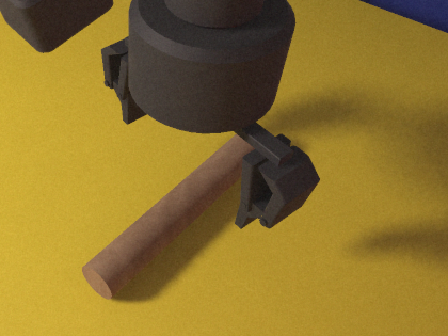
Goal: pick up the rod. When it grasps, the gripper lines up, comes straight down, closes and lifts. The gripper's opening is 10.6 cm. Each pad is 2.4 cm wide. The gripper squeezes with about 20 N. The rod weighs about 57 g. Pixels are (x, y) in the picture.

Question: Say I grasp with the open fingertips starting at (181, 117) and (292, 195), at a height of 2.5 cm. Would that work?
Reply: No
